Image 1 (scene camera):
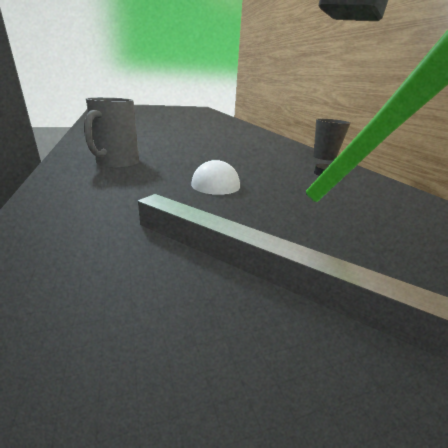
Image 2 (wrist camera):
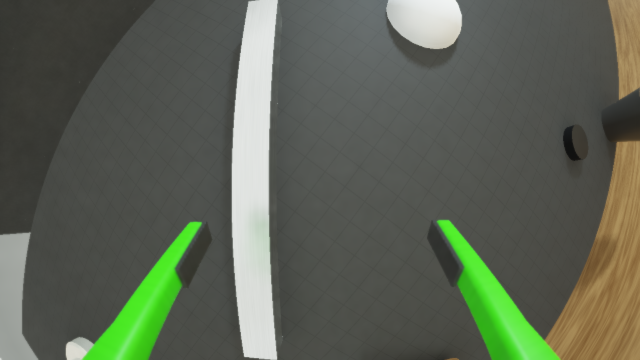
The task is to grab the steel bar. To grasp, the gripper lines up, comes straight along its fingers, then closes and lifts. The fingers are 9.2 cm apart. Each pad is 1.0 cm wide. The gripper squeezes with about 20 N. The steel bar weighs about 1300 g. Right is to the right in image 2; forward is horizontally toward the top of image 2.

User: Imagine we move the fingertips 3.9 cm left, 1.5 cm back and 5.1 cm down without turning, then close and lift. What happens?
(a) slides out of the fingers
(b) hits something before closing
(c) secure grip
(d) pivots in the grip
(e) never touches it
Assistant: d

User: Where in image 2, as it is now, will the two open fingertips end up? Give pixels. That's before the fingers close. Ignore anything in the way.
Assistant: [190, 240] and [330, 245]

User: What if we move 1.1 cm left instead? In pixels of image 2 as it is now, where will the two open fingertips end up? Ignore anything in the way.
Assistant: [187, 228] and [404, 230]

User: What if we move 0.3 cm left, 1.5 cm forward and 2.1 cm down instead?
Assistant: [222, 194] and [407, 193]
